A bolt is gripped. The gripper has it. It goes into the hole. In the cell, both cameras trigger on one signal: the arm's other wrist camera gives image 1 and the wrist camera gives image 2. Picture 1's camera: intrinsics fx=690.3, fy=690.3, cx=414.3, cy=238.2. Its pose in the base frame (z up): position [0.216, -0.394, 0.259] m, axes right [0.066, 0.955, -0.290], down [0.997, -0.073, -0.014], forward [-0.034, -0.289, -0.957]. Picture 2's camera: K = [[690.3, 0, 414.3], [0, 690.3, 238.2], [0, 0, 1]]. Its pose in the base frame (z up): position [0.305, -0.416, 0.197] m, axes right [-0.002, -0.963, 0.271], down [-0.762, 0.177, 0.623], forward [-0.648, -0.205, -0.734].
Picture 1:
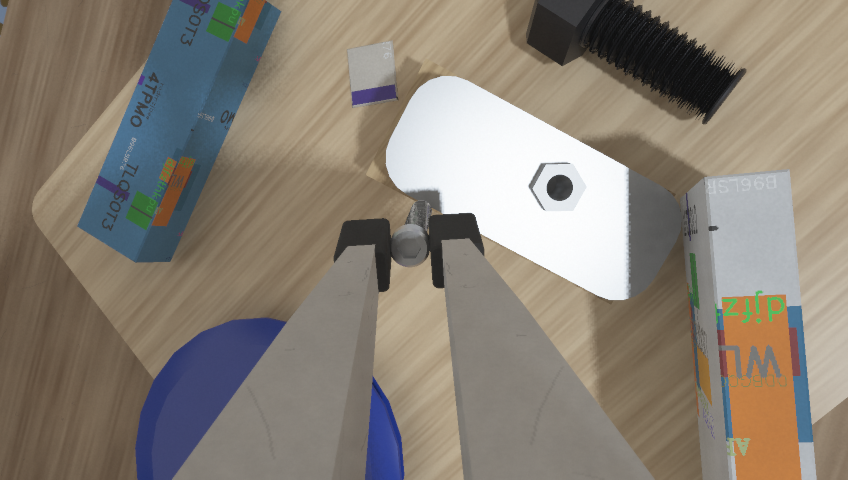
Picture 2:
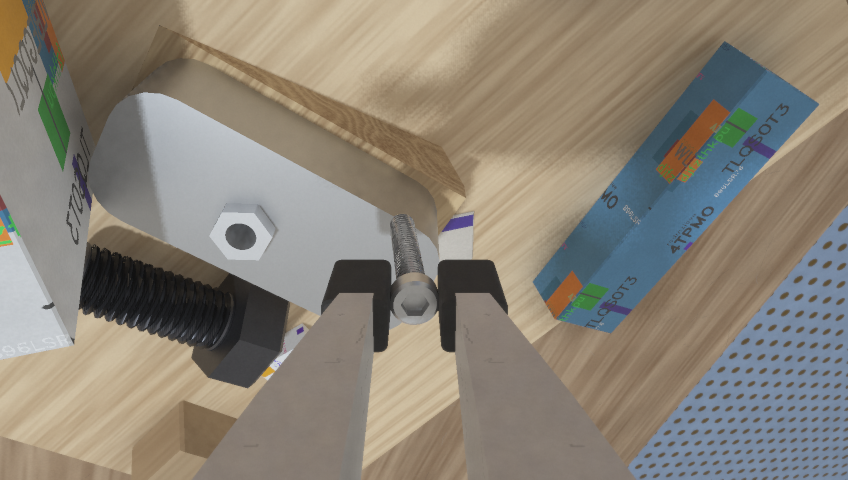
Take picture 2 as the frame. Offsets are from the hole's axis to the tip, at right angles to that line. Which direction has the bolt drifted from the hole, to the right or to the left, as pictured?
It has drifted to the right.
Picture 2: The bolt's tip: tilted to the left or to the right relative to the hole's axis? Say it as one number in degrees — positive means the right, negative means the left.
-3
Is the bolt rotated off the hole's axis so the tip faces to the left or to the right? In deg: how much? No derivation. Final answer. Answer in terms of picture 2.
left, 3°
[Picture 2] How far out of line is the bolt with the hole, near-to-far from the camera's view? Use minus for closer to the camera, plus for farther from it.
-13.8 mm
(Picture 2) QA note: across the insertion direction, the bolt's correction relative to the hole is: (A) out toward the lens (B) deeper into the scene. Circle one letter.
B
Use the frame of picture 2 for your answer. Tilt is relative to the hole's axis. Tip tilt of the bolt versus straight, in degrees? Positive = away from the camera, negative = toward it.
+8°
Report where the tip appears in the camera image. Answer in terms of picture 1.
(421, 210)
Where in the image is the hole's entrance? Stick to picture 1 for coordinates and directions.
(559, 187)
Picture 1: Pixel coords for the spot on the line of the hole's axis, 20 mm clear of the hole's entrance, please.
(575, 193)
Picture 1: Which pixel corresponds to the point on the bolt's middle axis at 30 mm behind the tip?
(412, 238)
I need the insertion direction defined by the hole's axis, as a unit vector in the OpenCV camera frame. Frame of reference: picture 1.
[0.01, -0.14, 0.99]
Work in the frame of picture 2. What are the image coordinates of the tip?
(402, 224)
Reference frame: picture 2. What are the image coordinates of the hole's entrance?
(240, 236)
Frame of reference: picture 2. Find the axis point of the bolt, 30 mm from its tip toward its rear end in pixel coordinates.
(411, 282)
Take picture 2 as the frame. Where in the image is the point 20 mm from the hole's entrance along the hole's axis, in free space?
(220, 283)
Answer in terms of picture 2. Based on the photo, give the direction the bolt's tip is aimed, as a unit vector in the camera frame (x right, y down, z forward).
[-0.08, -0.40, 0.91]
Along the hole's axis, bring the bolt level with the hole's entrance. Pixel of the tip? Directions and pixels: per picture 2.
(402, 223)
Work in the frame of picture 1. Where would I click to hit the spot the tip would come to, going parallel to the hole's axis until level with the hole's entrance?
(421, 209)
